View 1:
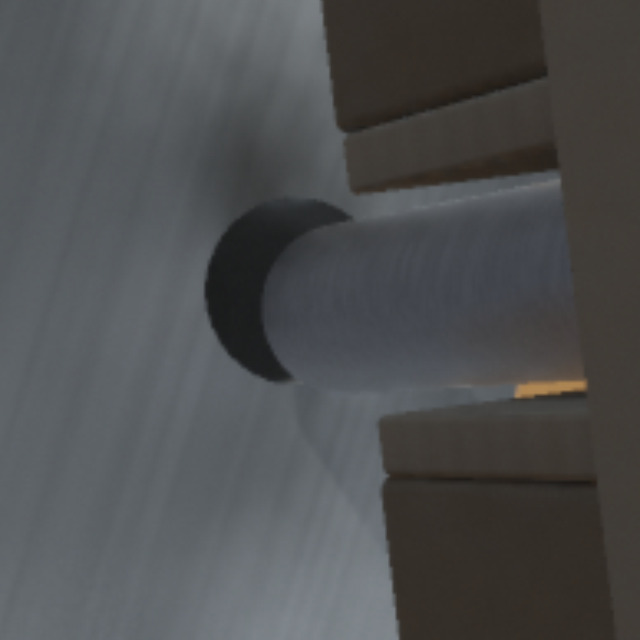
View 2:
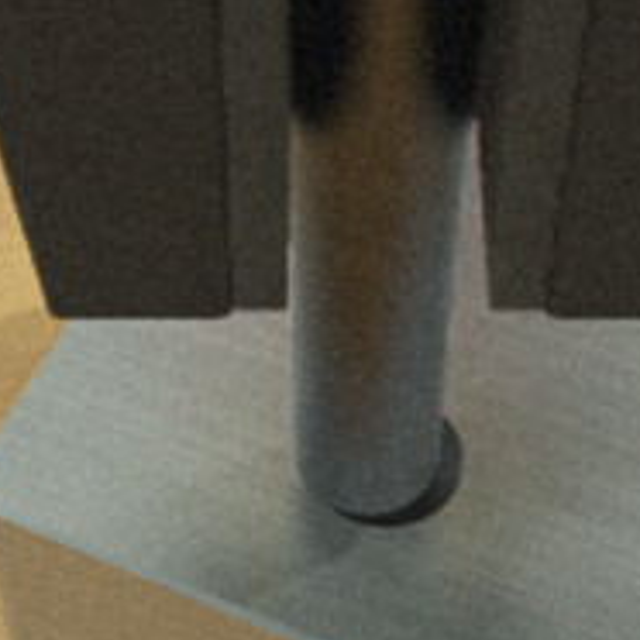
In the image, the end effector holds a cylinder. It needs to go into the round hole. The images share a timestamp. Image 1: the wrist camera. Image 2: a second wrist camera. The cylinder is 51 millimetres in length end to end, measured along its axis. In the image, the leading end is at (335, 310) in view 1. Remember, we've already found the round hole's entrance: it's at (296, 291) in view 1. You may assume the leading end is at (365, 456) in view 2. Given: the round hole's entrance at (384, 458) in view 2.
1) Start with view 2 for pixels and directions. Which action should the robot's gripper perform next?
Tilt the cylinder's back end 3 degrees away from the camera, pivoting on its leading end. Move the cylinder 1.0 mm right and 1.1 mm away from the camera. Then push it straight in.
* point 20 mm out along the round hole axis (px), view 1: (503, 260)
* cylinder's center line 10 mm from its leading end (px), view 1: (445, 296)
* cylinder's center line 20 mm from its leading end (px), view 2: (376, 229)
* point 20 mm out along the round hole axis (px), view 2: (398, 220)
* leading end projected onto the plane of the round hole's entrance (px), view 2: (364, 474)
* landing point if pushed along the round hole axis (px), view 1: (320, 312)
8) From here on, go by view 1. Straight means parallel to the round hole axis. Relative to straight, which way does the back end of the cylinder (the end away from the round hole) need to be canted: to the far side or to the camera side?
Camera side
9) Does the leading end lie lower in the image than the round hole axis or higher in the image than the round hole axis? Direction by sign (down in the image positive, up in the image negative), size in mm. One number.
+1.1
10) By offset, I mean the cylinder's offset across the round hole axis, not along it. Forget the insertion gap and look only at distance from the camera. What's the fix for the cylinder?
Move it toward the camera.
